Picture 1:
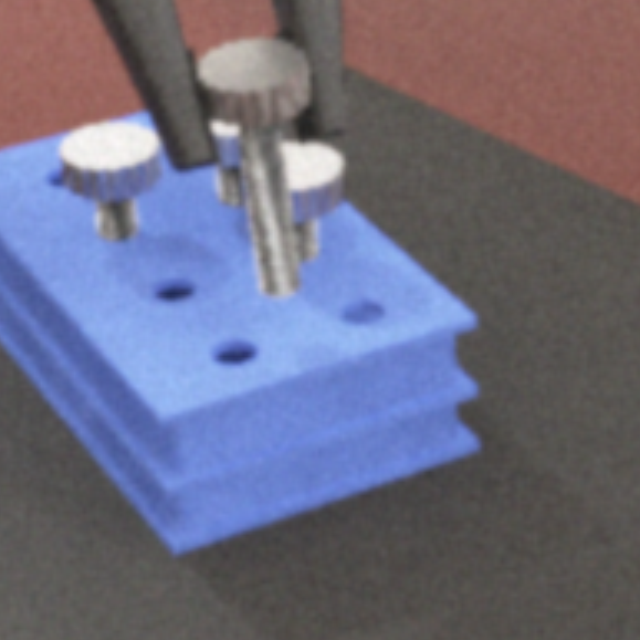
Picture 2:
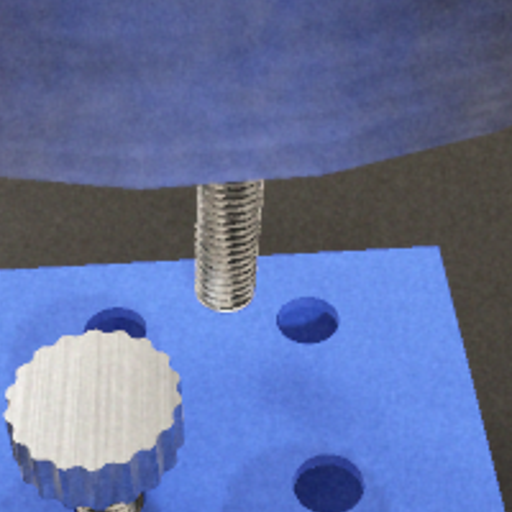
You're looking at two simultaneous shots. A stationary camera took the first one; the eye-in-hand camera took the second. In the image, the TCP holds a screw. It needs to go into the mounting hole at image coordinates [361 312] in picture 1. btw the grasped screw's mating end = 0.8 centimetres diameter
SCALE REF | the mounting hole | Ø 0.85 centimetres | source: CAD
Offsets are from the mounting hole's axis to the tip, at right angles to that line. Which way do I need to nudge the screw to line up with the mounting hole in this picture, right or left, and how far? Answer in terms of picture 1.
Right, 14.6 mm
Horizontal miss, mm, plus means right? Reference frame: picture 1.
-14.6 mm
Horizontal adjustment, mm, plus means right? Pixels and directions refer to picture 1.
14.6 mm
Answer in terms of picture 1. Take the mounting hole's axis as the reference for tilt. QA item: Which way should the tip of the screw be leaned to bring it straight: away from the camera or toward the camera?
The tip should be leaned 2° toward the camera.
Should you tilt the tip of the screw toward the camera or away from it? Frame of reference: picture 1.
toward
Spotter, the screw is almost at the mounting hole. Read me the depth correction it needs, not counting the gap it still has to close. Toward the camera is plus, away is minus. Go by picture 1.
-4.3 mm
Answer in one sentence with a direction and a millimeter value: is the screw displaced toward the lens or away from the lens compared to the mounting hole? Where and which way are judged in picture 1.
It is displaced 4.3 mm toward the lens.
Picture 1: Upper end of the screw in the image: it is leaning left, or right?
left
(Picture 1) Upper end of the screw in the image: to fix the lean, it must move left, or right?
right
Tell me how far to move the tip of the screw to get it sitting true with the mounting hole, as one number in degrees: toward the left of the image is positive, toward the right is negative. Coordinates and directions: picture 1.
3°
